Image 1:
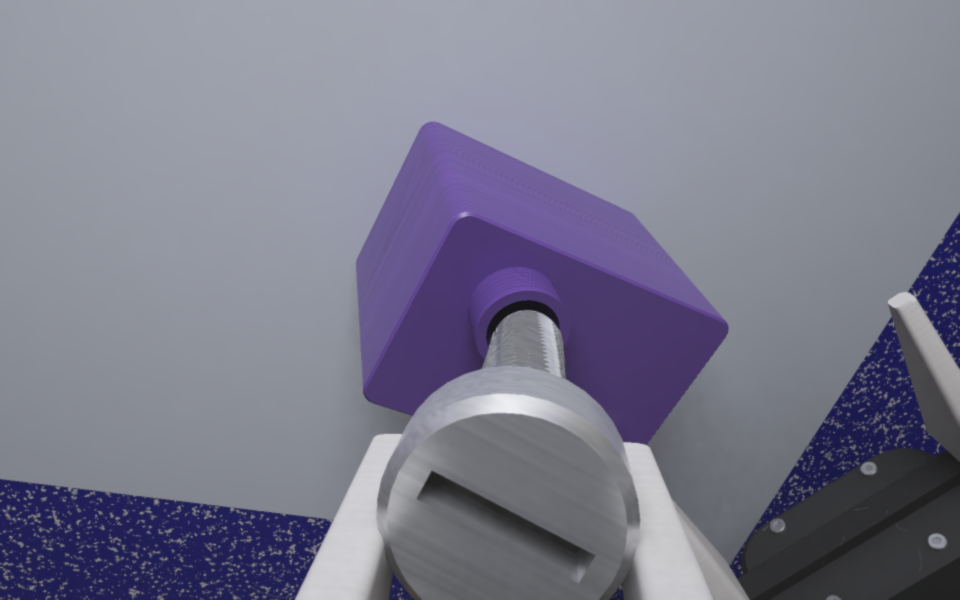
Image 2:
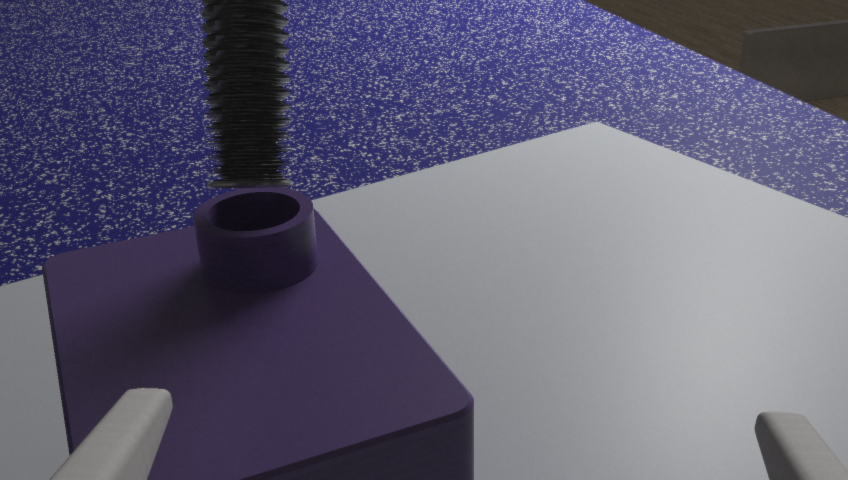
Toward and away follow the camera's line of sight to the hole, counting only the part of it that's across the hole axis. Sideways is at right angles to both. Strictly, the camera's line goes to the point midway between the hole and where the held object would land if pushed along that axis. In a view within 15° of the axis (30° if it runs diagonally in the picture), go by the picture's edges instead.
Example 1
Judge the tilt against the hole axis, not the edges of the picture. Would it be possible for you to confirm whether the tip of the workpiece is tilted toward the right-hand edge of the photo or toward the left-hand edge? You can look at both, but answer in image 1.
It is tilted toward the right-hand edge.
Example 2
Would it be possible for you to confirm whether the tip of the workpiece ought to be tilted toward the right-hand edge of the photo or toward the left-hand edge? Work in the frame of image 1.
It ought to be tilted toward the left-hand edge.
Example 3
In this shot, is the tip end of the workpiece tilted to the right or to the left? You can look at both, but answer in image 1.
It's tilted to the right.
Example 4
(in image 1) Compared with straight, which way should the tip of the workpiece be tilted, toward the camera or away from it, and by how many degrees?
Toward the camera, 22.7°
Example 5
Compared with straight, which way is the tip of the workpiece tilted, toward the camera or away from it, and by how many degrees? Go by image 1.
Away from the camera, 22.7°
